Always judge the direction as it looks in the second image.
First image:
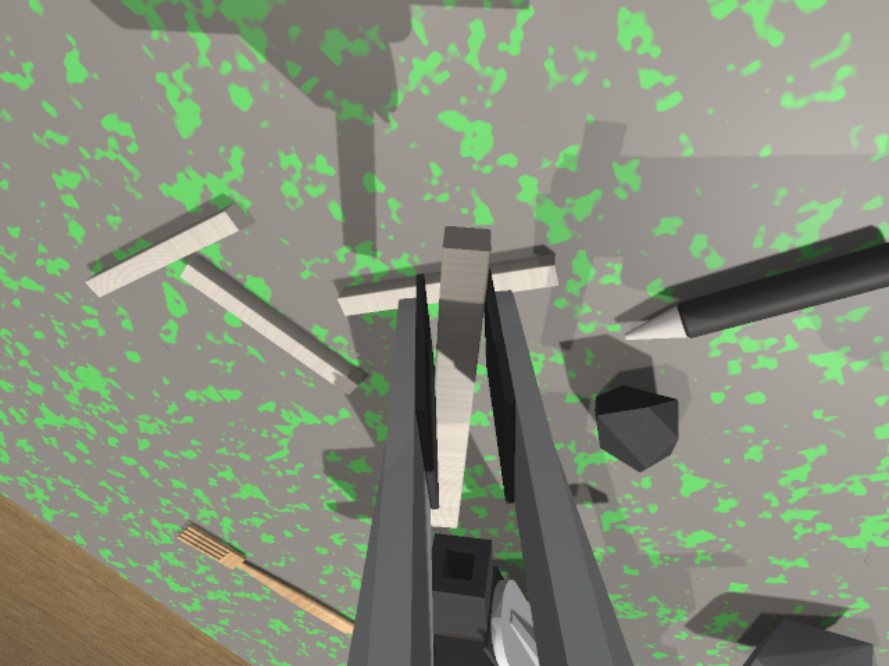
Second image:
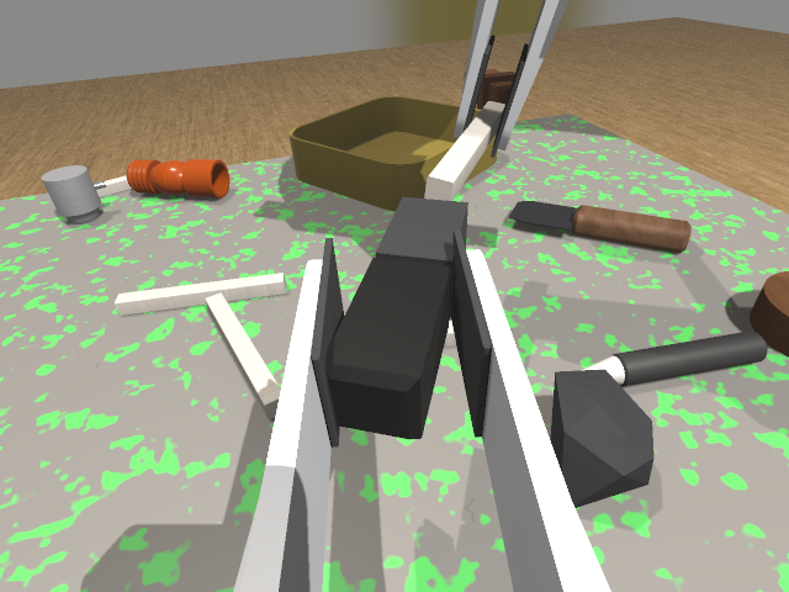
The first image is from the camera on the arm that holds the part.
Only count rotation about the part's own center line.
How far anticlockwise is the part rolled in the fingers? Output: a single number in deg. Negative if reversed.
5.3
